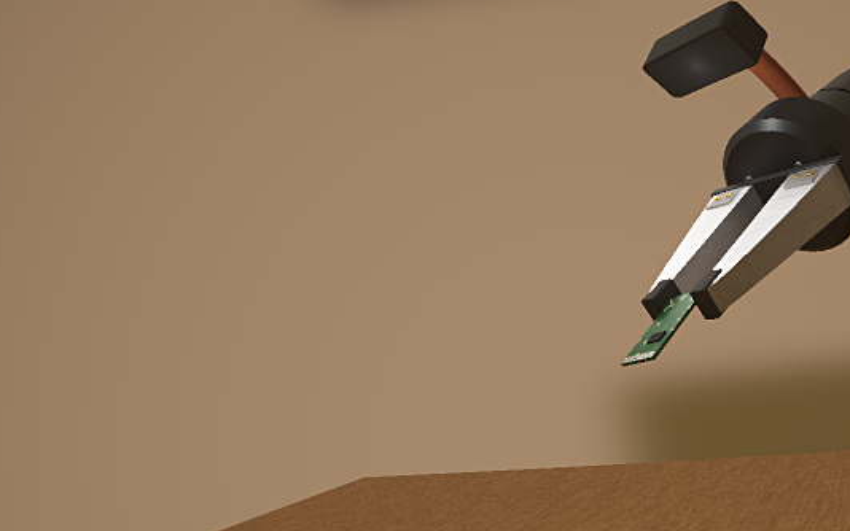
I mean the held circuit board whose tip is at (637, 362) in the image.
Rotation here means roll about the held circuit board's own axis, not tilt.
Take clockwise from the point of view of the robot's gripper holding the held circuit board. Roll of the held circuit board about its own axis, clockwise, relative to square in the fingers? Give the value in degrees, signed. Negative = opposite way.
+7
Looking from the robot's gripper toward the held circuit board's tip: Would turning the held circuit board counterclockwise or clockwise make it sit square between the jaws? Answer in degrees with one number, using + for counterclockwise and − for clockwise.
+7
